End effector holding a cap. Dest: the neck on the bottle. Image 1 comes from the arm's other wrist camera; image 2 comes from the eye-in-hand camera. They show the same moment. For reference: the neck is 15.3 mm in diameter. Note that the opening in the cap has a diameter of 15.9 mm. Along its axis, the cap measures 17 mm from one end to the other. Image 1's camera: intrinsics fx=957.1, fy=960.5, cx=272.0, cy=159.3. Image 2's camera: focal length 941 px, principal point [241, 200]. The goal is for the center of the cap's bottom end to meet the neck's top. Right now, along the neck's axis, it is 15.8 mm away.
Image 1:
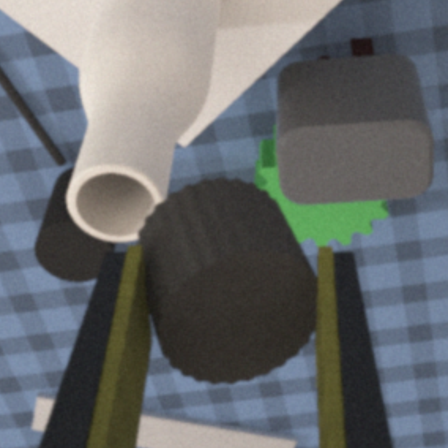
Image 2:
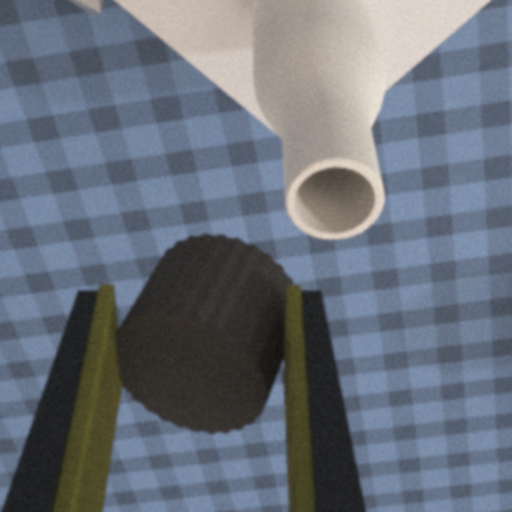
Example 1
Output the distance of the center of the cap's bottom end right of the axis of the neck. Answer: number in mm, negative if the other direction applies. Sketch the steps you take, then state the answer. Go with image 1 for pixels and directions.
Leading end at [211, 243], neck at [115, 205]
Gap along the axis ≈ 15.8 mm
Pushed straight on, it lands at [217, 177]
Its miss has a component of 96.4 px right
Scale that way ≈ 6.47 px/mm
Offset = 96.4 / 6.47 = 14.9 mm
Final answer: 14.9
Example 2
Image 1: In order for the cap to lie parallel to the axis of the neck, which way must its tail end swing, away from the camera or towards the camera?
Away
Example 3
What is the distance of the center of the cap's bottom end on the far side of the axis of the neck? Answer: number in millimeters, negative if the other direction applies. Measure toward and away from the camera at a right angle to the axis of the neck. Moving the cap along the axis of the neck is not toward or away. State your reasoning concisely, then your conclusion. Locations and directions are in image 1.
Image 1: leading end at [211, 243], neck at [115, 205]
Image 2: leading end at [227, 294], neck at [334, 201]
Let g be the gap along the axis, d the offset away from image 1's camera, and s the offset to the right in image 1
s ≈ 14.9 mm
In image 1 it looks 2.2 mm out along the axis: 0.62 g + 0.78 d - 0.06 s = 2.2
In image 2 it looks 11.3 mm out along the axis: 0.57 g - 0.77 d - 0.29 s = 11.3
Solving: g = 15.8 mm, d = -8.6 mm
Final answer: -8.6
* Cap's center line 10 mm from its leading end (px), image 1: [229, 287]
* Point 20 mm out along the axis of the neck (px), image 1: [94, 292]
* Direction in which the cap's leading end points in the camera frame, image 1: [-0.29, -0.52, 0.81]
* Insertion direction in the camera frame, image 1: [0.01, -0.57, 0.82]
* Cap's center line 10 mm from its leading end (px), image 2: [204, 341]
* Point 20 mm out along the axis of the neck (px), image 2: [345, 284]
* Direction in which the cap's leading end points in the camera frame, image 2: [0.30, -0.57, 0.77]
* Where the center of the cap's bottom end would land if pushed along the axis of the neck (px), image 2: [229, 229]
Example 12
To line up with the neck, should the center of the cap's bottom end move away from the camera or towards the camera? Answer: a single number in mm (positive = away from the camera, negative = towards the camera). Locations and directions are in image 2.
-4.4
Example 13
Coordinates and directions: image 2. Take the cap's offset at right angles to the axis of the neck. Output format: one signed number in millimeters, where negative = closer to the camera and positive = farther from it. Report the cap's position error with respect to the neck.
4.4
